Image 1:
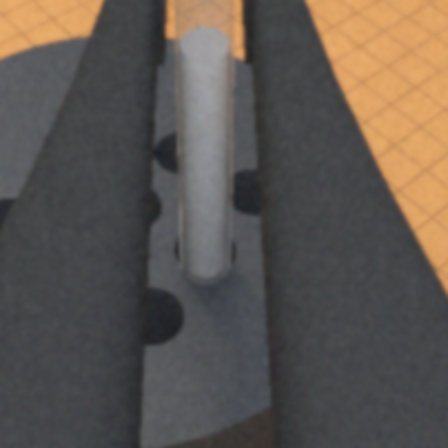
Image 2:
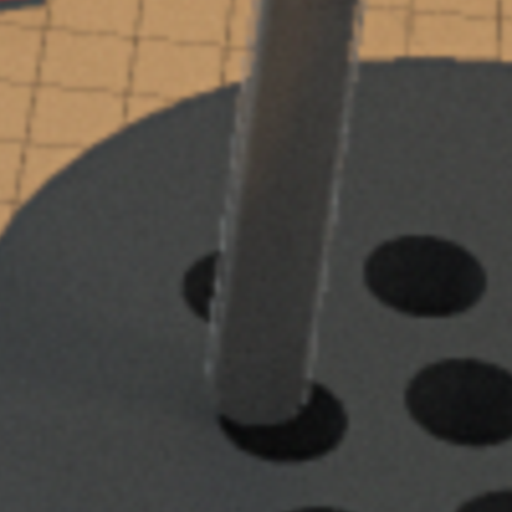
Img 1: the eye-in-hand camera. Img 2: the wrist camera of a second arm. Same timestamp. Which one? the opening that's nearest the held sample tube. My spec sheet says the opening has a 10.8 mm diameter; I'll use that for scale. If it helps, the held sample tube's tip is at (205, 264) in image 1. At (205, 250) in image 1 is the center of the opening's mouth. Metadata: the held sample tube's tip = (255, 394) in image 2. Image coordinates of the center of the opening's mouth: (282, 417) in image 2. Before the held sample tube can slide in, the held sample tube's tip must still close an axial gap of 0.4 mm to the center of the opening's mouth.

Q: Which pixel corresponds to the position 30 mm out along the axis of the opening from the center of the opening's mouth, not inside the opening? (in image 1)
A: (215, 122)
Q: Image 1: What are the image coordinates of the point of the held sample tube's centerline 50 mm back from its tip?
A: (204, 41)
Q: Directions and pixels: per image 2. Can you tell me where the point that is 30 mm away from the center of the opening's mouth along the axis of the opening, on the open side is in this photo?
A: (313, 136)
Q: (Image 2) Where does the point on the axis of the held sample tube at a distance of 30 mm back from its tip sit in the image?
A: (295, 101)
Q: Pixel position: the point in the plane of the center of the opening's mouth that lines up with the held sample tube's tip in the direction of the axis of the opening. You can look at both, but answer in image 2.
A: (254, 397)
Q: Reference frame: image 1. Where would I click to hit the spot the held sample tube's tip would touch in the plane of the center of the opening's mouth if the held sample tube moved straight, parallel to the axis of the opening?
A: (205, 265)
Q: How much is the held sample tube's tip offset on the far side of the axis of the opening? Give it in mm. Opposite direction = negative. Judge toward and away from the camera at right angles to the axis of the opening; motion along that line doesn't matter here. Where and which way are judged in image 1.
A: -3.2
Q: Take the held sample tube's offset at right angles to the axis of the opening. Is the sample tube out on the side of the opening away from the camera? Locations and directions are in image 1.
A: No
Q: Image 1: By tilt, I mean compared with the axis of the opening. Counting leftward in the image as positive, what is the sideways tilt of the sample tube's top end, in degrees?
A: 3°
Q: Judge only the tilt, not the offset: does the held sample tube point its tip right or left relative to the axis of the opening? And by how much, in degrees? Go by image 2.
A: Left, 1°
